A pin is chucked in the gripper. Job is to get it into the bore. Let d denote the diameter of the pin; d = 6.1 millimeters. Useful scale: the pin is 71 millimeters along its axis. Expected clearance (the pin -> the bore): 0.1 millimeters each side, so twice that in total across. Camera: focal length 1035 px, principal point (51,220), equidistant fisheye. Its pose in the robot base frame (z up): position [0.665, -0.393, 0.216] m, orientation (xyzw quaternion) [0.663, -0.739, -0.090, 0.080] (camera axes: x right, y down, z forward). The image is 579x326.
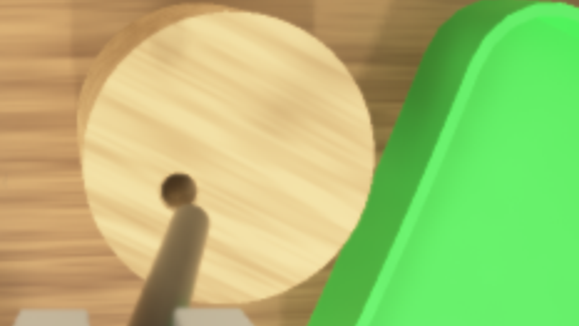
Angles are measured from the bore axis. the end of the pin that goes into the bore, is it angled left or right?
right
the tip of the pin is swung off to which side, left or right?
right
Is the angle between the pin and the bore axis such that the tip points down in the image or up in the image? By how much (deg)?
Up, 1 degree
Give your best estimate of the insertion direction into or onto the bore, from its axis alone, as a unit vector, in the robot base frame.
[0.00, 0.00, -1.00]
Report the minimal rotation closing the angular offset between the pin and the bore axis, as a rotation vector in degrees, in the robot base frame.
[12, 0, 0]
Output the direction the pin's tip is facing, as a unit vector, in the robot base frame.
[0.00, -0.21, -0.98]
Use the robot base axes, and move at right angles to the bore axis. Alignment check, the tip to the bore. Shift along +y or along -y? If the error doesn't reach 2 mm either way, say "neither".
neither
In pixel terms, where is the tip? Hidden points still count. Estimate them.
(190,223)
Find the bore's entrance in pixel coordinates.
(179,191)
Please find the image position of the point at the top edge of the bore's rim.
(179,173)
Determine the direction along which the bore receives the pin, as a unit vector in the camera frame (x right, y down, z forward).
[0.00, -0.24, 0.97]
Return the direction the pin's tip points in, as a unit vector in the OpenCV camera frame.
[0.21, -0.25, 0.94]
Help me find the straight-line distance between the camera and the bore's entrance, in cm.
17.8 cm
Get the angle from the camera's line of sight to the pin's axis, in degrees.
15 degrees
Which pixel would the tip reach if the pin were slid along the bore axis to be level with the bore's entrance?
(175,194)
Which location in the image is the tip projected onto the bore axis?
(195,219)
